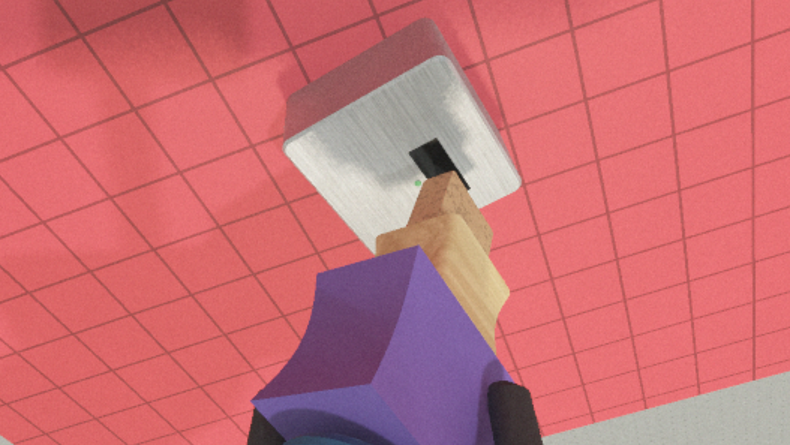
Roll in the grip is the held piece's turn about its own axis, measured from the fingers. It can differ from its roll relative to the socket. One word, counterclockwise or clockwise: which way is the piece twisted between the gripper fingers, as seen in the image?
counterclockwise

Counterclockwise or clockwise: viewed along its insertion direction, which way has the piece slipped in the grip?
It has slipped counterclockwise in the grip.

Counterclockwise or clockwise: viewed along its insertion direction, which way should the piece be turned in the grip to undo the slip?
It should be turned clockwise in the grip.

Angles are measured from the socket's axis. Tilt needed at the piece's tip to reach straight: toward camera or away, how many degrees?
Toward, 7°

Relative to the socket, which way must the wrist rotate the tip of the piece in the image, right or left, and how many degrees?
Left, 21 degrees

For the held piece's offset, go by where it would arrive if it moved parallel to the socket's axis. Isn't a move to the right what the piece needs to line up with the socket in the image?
No

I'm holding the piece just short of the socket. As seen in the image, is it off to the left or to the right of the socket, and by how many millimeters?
To the right, 2.3 mm

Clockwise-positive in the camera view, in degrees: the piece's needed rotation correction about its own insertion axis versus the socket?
3°

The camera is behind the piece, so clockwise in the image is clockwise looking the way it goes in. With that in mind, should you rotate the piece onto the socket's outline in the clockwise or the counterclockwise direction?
Rotate it in the clockwise direction.

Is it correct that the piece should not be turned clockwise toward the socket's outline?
No
